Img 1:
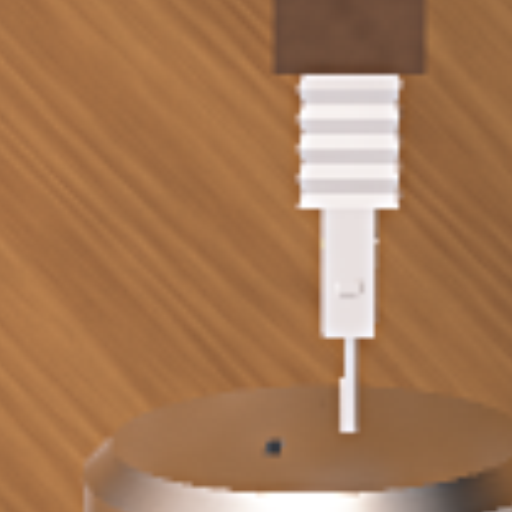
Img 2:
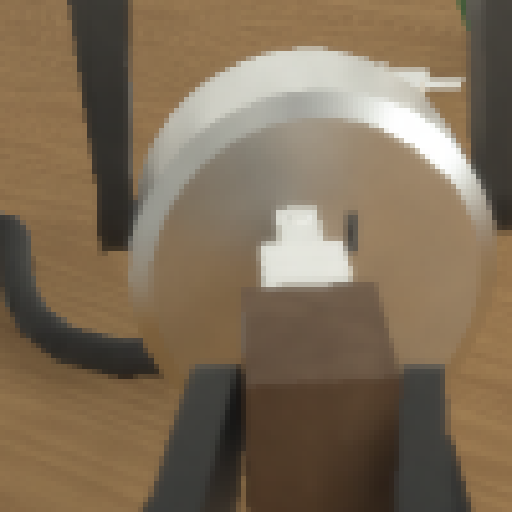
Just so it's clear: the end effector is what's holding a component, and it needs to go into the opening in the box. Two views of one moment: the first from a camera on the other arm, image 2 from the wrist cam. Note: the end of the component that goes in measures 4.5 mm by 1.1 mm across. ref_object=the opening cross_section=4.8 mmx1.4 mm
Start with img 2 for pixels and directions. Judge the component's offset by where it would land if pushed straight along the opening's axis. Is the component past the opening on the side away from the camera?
No
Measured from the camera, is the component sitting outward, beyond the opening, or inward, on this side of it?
Inward
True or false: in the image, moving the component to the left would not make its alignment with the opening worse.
False
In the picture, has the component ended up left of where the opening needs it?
Yes
